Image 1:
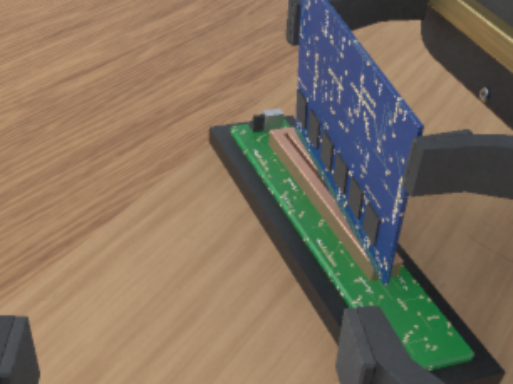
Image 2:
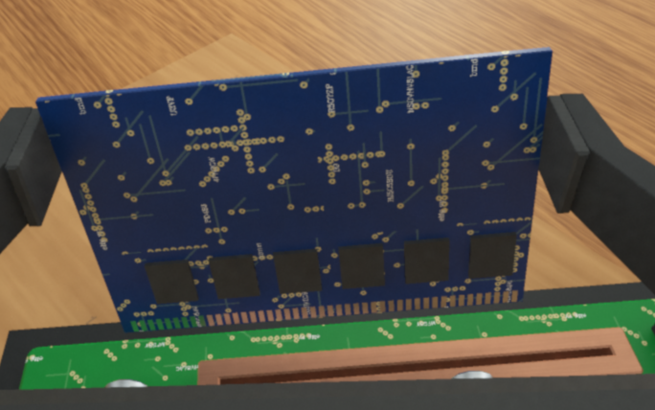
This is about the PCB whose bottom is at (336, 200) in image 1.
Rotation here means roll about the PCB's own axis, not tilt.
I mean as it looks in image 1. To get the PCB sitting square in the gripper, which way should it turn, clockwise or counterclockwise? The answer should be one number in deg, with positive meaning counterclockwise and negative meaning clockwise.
0
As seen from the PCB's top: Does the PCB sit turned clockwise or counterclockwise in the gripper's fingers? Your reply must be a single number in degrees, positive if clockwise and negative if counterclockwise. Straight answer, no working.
0
